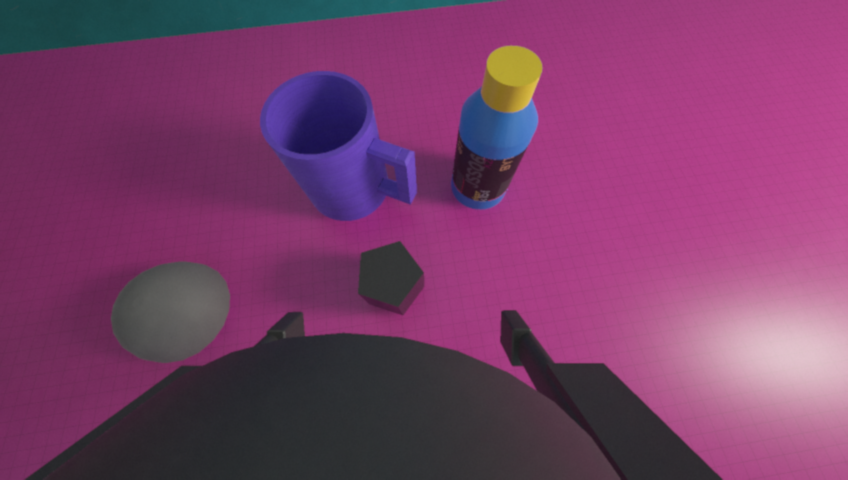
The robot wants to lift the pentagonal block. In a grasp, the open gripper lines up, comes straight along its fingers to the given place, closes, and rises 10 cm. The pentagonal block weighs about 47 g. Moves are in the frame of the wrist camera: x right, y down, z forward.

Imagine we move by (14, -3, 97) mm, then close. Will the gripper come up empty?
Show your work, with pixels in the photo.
Open fingertips: (375, 286) and (487, 285)
Their height above the table: 10 mm
Way in: a finger hits the pentagonal block at (365, 295).
Answer: Yes.

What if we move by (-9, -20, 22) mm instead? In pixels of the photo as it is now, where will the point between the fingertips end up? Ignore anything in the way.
(387, 273)

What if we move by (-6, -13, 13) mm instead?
(390, 291)

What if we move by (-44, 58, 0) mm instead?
(298, 465)

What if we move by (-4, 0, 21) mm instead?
(398, 315)
